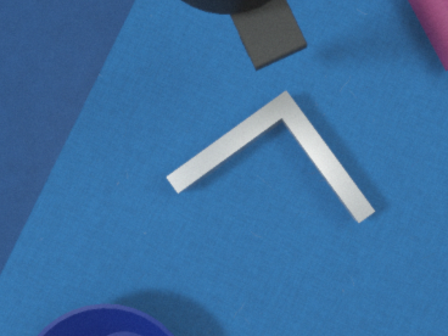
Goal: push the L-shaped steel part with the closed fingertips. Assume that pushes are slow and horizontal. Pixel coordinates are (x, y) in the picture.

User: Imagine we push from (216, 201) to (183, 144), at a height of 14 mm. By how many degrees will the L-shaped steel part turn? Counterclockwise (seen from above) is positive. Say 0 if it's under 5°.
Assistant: -25
